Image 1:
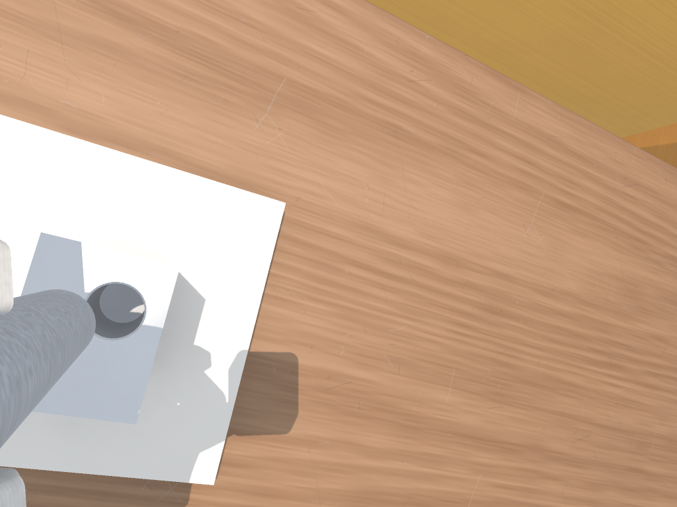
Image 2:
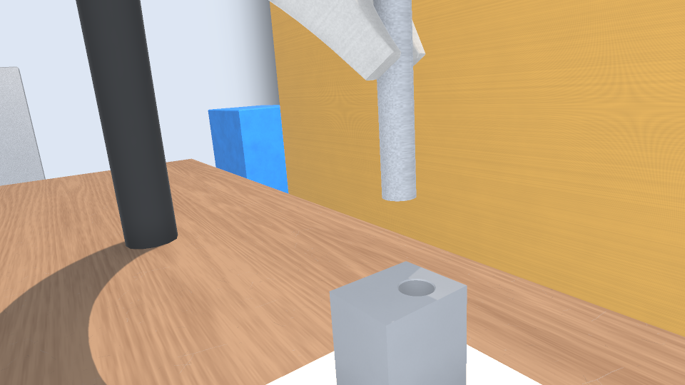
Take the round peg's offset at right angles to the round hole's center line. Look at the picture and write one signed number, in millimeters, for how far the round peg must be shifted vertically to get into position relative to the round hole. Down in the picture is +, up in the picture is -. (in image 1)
+1.0 mm
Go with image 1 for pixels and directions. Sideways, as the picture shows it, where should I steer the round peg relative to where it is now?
Further right
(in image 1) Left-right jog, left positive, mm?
-8.5 mm
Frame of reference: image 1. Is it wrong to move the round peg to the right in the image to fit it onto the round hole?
No
